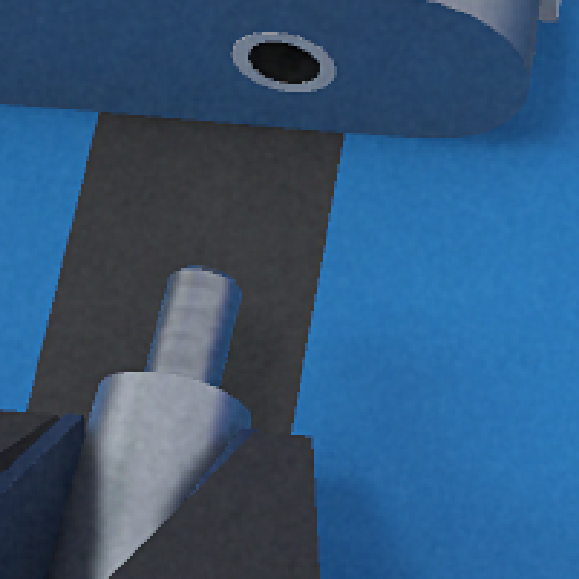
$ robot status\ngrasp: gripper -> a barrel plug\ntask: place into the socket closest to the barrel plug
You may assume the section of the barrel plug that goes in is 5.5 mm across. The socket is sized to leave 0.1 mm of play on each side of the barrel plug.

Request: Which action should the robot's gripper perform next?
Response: Tilt the barrel plug's tail end 2.8 degrees right, pivoting on its tip. Move the barrel plug 2.6 mm right and 1.5 mm towards the camera. Then slide it straight in.
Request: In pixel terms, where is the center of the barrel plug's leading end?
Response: x=208, y=277
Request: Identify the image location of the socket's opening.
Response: x=284, y=62
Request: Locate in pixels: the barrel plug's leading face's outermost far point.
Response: x=206, y=288
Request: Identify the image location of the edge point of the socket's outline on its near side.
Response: x=288, y=43
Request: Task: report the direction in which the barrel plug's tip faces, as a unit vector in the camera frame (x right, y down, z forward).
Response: [0.09, -0.90, 0.43]
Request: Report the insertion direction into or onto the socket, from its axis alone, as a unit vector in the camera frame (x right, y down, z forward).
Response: [0.05, -0.91, 0.42]
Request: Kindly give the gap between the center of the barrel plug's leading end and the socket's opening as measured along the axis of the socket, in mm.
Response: 19.9
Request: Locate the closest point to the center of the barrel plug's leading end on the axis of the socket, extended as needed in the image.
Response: x=244, y=276
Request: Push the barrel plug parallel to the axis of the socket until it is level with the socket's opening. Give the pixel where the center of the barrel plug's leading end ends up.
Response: x=249, y=64
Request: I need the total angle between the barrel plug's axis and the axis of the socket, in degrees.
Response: 2.8
